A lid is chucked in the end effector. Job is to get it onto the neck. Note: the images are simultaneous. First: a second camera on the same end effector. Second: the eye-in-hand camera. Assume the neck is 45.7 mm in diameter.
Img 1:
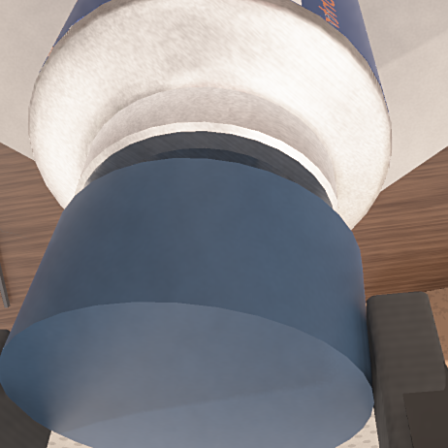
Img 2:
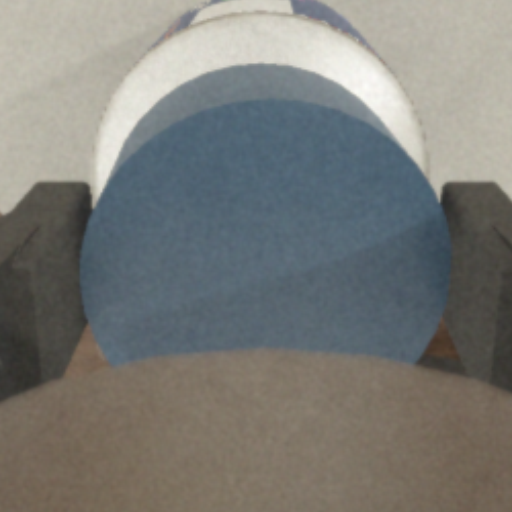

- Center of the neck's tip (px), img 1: [209, 231]
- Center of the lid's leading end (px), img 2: [259, 210]
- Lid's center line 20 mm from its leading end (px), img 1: [194, 380]

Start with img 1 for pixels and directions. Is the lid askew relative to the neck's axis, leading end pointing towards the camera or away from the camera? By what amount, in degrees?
Towards, 0.8°
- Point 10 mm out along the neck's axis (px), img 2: [259, 242]
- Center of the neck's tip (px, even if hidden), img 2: [259, 217]
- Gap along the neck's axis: 5.7 mm
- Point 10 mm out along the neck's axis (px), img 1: [205, 278]
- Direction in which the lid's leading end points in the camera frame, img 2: [-0.06, -0.28, 0.96]

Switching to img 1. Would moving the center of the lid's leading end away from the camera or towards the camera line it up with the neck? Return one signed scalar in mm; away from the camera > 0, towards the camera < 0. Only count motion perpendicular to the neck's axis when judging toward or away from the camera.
-3.7

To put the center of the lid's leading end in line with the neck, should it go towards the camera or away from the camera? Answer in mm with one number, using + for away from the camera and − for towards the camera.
-3.7

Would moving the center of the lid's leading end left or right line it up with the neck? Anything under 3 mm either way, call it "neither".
neither

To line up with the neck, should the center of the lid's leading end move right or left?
Left
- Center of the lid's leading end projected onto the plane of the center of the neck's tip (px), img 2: [260, 198]
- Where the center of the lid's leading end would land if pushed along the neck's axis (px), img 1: [213, 246]
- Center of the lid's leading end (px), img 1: [211, 271]
